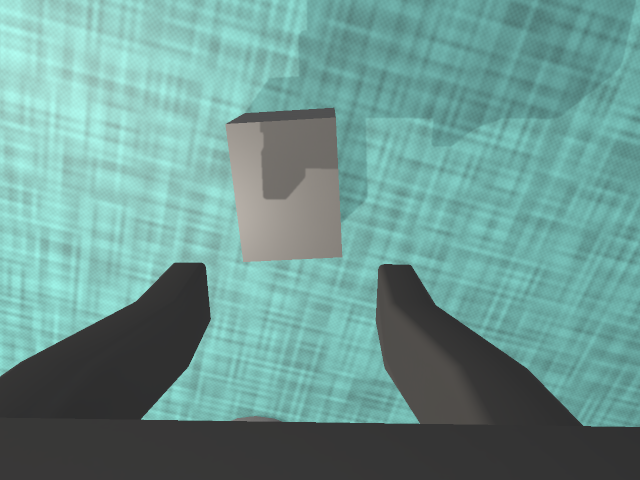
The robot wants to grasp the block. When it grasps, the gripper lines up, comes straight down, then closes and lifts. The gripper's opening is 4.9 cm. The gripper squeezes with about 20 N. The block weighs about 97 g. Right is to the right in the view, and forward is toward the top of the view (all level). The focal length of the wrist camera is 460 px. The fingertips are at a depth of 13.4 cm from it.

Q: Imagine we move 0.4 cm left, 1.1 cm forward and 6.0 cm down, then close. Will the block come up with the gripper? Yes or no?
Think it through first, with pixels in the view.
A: Open fingertips: (232, 200) and (354, 201)
Their height above the table: 4.6 cm
Way in: clear.
Between the pads: nothing. They close 0.2 cm short of it.
Answer: No

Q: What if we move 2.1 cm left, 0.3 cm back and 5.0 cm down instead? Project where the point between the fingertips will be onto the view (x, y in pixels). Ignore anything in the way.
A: (249, 241)

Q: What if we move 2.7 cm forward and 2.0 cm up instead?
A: (283, 231)

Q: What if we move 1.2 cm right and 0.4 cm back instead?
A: (334, 308)

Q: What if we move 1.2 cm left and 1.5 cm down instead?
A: (257, 272)

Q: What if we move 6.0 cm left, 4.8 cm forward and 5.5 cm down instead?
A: (138, 106)

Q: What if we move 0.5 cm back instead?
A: (292, 308)
